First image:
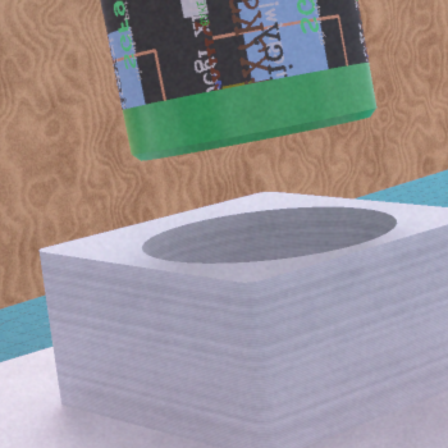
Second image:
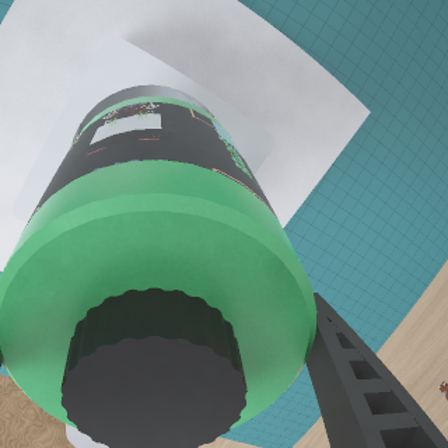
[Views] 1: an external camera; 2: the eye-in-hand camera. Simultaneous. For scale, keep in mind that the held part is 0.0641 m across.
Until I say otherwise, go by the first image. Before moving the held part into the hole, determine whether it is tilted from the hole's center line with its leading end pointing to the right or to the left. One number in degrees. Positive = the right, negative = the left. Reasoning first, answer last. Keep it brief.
Leading end at (255, 138)
30 mm back along its center line: (233, 21)
If it were straight, that would be at (242, 20)
The difference has a component of 9.8 px to the left
At about 3.96 px/mm, that's 9.8 / 3.96 = 2.5 mm
Its back end leans asin(2.5 / 30) = 5° that way, so its leading end points to the right
Answer: +5
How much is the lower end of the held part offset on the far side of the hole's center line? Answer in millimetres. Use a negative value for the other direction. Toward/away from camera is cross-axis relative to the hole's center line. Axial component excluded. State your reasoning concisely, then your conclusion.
The first image: leading end at (255, 138), hole at (269, 233)
The second image: leading end at (153, 180), hole at (150, 163)
Let g be the gap along the axis, d the offset away from the first image's camera, and s the offset to the right in the first image
s ≈ -1.0 mm
In the first image it looks 24.4 mm out along the axis: 0.98 g + 0.19 d = 24.4
In the second image it looks -0.9 mm across the axis (right is positive): -1.0 d + 0.05 s = -0.9
Solving: g = 24.7 mm, d = 0.8 mm
Answer: +0.8
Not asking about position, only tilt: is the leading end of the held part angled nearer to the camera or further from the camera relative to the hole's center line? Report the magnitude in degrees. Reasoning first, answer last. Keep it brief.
If it were straight, the held part would be seen about 82° from end-on
It's seen about 89° from end-on
Its back end leans 89 - 82 = 7° further from the camera, so its leading end points nearer to the camera
Answer: 7° nearer
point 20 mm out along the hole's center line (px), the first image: (261, 156)
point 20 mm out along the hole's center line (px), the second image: (154, 174)
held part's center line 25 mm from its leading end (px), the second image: (153, 209)
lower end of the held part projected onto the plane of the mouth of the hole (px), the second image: (148, 166)
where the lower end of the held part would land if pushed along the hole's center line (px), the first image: (265, 232)
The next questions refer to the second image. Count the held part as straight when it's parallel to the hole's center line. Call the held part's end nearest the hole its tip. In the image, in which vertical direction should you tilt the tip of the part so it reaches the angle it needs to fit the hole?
Down
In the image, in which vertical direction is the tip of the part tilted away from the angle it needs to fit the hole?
Up
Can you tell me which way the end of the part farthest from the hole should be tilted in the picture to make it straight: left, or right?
Right
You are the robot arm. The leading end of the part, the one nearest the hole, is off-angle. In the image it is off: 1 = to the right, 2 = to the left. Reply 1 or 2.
1
